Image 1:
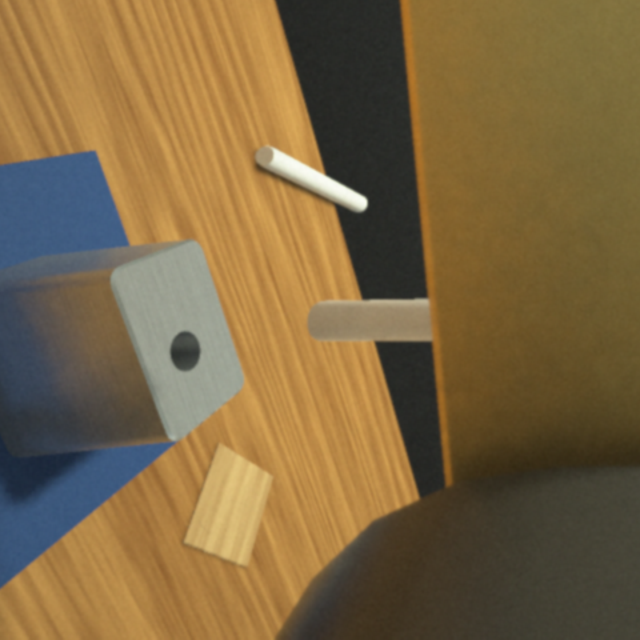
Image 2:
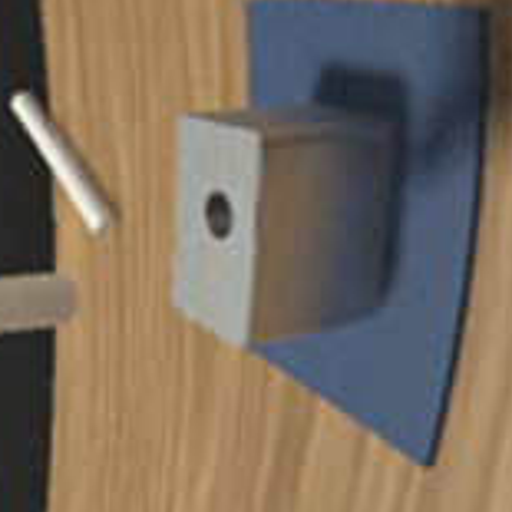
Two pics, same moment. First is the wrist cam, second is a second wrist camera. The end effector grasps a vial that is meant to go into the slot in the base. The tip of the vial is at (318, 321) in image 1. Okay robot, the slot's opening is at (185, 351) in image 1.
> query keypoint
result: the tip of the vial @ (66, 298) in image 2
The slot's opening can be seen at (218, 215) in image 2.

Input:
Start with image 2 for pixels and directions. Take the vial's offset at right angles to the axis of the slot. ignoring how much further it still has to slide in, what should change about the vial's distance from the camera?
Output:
make it farther
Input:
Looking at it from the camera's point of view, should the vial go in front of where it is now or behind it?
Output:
behind
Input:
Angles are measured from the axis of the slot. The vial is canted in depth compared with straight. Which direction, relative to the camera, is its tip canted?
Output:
Away from the camera
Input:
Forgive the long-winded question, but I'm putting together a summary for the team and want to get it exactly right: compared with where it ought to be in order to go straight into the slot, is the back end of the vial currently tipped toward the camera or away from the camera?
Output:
Toward
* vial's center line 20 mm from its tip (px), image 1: (401, 320)
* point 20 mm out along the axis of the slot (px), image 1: (262, 343)
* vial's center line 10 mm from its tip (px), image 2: (19, 303)
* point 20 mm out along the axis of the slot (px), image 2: (140, 225)
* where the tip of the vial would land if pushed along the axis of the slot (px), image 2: (248, 269)
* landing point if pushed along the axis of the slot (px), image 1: (140, 340)
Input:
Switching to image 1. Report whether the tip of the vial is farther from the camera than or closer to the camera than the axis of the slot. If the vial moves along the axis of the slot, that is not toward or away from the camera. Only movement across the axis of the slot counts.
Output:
closer
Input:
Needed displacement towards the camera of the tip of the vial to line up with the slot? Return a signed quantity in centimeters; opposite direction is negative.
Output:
-1.4
